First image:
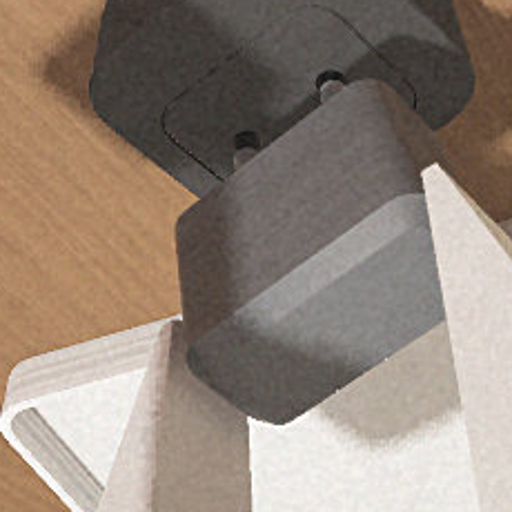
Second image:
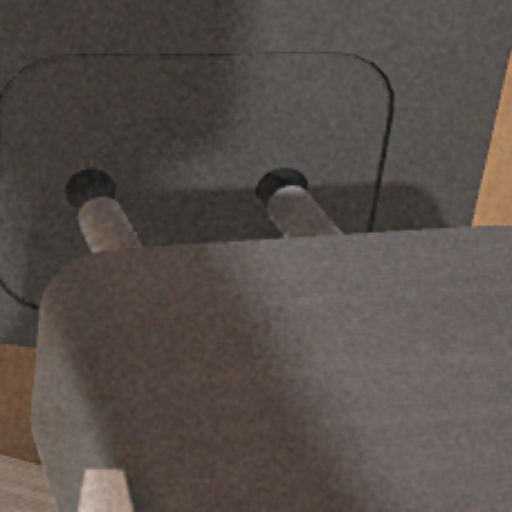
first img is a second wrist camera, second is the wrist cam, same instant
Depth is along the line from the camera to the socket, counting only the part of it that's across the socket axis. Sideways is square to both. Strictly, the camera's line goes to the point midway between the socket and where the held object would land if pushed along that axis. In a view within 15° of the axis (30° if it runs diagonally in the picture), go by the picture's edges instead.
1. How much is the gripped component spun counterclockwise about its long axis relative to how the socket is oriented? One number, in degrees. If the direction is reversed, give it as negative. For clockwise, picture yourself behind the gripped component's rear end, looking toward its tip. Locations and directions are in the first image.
-2

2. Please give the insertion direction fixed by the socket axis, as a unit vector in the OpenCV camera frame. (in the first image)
[0.03, -0.61, 0.79]

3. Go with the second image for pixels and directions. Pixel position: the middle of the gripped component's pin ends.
[192, 207]

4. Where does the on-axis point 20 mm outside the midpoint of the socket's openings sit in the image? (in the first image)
[292, 190]

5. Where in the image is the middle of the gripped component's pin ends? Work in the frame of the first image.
[288, 123]

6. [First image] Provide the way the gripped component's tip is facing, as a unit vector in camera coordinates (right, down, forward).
[-0.08, -0.53, 0.84]

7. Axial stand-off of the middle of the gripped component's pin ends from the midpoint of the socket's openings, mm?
3.0 mm

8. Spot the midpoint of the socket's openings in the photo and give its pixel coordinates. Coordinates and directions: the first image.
[287, 112]

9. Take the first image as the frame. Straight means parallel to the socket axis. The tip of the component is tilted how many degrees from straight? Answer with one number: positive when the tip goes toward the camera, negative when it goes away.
-5°

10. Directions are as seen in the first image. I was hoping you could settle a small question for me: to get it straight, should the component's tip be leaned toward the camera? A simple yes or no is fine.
Yes

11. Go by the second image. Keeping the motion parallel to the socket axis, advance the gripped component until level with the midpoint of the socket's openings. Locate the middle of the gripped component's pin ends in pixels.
[185, 189]

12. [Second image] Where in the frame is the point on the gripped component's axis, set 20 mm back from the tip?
[287, 351]

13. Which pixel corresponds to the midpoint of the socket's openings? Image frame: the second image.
[185, 189]

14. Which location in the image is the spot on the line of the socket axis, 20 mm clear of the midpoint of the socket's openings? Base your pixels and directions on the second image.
[242, 326]

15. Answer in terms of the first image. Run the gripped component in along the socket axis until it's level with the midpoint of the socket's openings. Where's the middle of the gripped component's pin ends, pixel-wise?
[287, 112]
